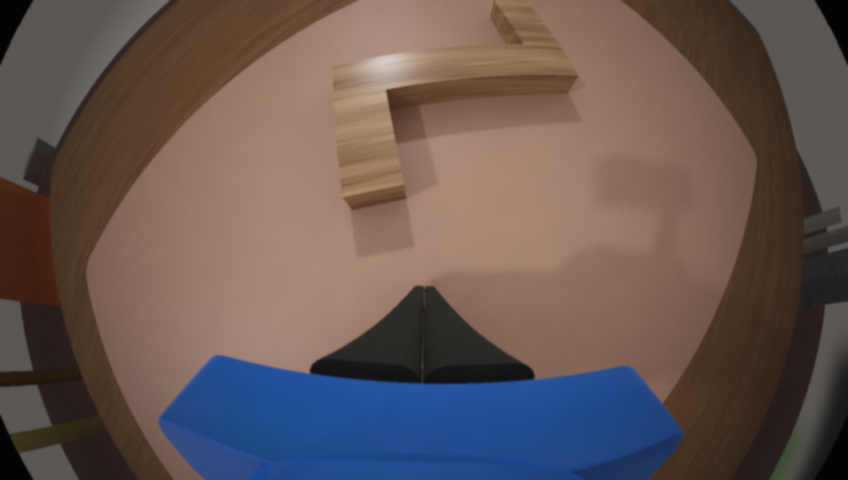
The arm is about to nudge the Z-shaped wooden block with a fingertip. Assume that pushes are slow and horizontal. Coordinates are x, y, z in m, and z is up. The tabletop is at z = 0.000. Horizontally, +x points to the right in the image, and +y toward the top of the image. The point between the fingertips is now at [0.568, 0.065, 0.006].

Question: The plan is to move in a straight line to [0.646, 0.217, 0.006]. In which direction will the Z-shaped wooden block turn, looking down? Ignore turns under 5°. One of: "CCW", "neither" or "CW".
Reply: CCW

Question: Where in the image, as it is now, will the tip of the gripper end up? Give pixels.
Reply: [537, 63]

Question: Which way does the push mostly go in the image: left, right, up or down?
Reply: up

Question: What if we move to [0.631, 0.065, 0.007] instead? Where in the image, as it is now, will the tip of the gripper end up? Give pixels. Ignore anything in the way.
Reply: [552, 295]

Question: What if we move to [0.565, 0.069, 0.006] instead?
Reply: [417, 290]

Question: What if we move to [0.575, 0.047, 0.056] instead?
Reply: [448, 360]

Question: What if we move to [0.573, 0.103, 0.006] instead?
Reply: [433, 218]

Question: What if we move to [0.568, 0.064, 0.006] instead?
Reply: [424, 300]

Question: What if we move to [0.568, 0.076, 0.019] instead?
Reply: [424, 273]
